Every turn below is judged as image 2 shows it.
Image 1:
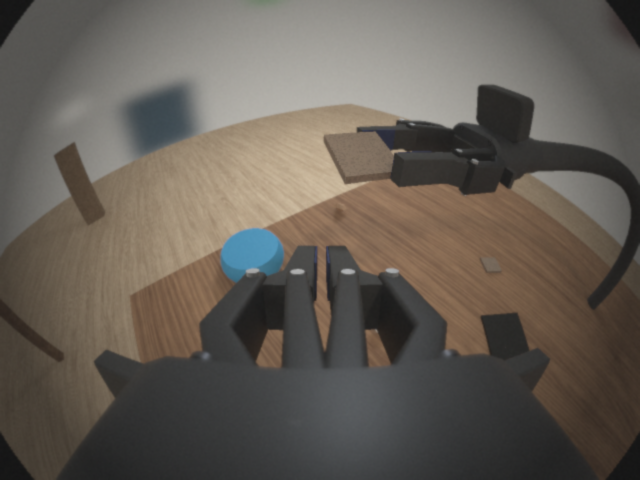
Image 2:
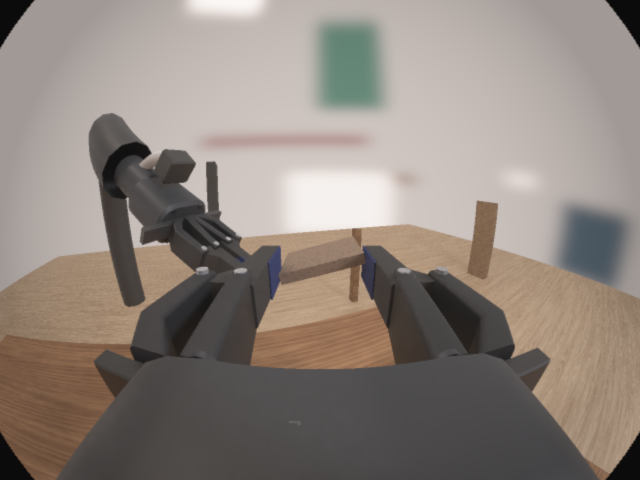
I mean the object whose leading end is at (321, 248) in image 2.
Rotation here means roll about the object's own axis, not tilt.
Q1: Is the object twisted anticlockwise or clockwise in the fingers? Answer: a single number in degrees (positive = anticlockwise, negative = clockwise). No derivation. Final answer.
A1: 15

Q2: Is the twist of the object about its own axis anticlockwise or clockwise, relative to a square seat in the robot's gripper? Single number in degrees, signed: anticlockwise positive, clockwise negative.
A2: 15
